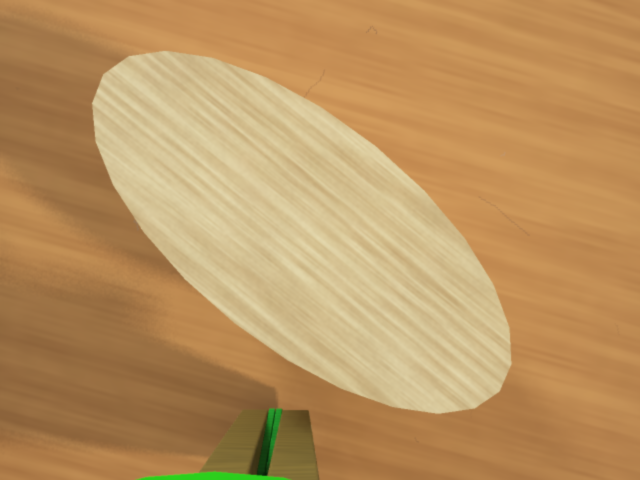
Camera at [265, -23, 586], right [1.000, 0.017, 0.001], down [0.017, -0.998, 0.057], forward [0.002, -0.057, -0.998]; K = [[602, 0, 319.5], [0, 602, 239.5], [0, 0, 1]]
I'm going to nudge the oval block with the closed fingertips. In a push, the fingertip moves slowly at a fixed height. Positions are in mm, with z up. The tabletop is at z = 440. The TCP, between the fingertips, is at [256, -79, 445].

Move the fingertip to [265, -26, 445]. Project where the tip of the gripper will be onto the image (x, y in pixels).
[319, 217]

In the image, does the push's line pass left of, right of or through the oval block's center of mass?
Right of it

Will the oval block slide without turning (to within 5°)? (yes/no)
no
